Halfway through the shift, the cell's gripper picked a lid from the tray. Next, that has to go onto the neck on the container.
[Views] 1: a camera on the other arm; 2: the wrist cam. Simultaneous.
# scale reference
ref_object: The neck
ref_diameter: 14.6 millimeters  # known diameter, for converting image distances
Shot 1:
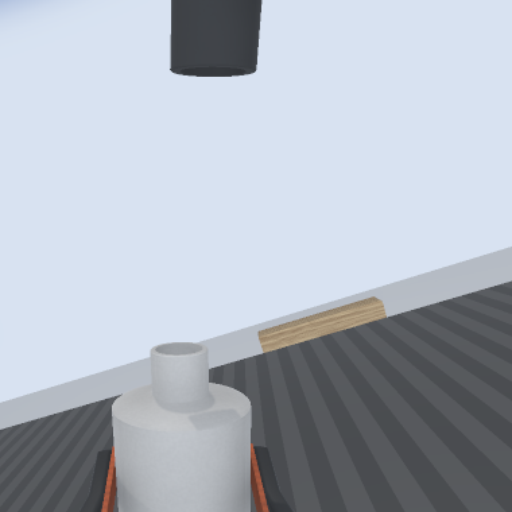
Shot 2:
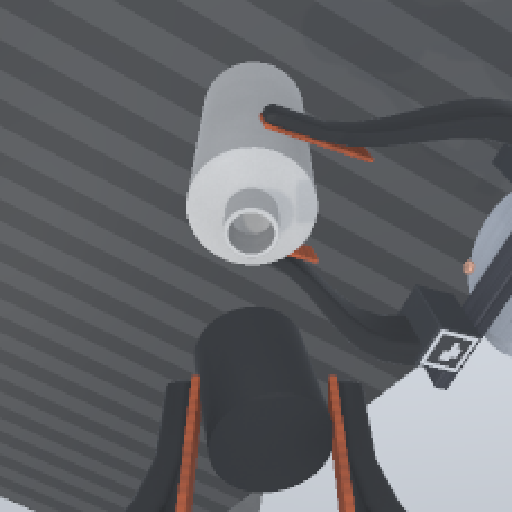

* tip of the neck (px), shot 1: x=179, y=348
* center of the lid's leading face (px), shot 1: x=212, y=71
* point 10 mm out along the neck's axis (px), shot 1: x=177, y=309
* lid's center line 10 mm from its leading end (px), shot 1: x=215, y=20
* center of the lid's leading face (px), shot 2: x=248, y=352
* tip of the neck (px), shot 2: x=251, y=233
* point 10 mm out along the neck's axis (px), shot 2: x=250, y=253
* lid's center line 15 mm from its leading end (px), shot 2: x=263, y=408
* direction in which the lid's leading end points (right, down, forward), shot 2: [-0.13, -0.43, 0.89]
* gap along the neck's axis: 64 mm
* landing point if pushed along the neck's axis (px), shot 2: x=251, y=195
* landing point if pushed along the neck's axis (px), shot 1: x=216, y=343
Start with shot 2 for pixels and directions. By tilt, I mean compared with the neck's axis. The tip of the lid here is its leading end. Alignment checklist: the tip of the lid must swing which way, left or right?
right
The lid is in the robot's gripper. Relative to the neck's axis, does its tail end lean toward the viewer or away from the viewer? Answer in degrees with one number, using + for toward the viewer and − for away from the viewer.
0
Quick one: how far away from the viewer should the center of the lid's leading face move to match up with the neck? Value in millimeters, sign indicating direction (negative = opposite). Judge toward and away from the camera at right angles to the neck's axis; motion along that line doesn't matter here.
11
